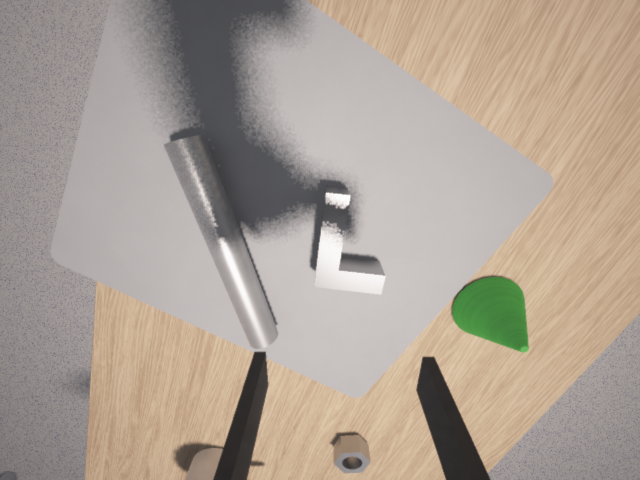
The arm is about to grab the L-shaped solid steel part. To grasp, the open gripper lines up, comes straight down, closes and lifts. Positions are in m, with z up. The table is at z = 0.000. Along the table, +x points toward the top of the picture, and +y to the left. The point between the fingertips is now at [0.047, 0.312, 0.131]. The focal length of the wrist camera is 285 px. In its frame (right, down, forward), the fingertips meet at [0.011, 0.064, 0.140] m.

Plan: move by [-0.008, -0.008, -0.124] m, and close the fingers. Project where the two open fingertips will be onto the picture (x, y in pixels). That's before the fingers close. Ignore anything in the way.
[303, 265] and [385, 267]

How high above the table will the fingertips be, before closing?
0.007 m

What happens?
It's held firmly, and lifts cleanly.

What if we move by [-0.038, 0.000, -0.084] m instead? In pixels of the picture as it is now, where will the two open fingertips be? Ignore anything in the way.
[291, 320] and [381, 323]

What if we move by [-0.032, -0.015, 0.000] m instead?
[299, 413] and [438, 417]
